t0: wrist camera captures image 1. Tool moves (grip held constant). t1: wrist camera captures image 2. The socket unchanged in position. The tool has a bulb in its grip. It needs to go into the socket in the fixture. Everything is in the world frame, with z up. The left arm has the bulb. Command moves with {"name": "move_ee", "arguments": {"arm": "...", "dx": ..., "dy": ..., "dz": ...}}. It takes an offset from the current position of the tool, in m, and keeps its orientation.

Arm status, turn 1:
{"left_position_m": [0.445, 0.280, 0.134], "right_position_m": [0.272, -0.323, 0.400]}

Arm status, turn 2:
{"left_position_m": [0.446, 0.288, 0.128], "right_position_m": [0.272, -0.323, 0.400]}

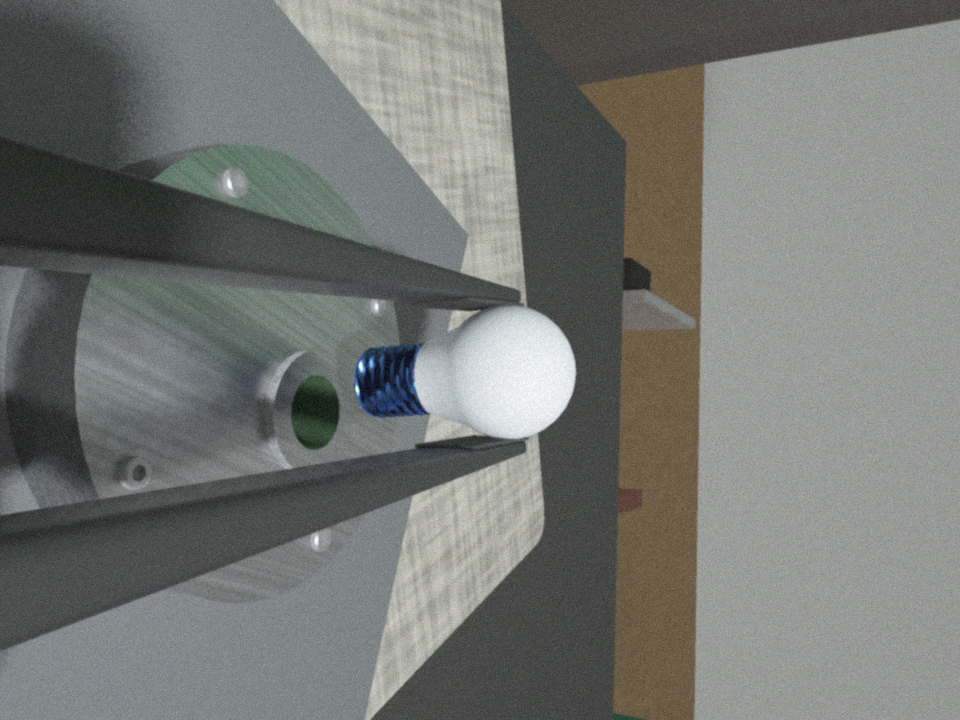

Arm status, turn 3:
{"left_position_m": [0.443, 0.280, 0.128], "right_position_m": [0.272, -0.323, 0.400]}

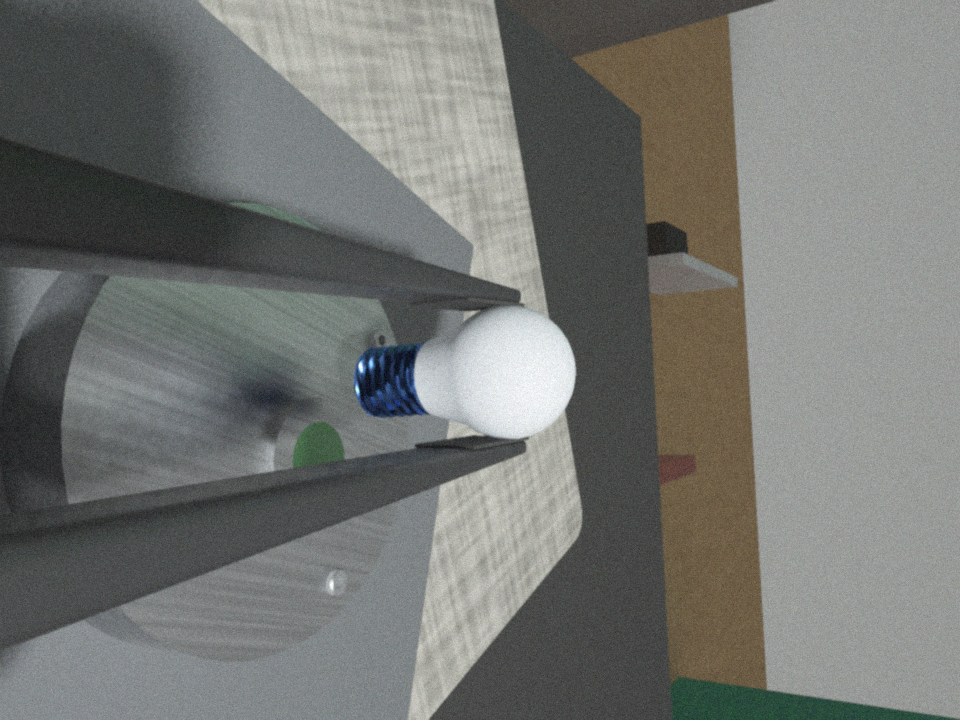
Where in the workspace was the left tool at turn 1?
[0.445, 0.280, 0.134]
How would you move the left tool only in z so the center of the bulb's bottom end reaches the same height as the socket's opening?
{"name": "move_ee", "arguments": {"arm": "left", "dx": 0.000, "dy": 0.000, "dz": -0.012}}
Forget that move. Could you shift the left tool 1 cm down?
{"name": "move_ee", "arguments": {"arm": "left", "dx": 0.000, "dy": 0.000, "dz": -0.010}}
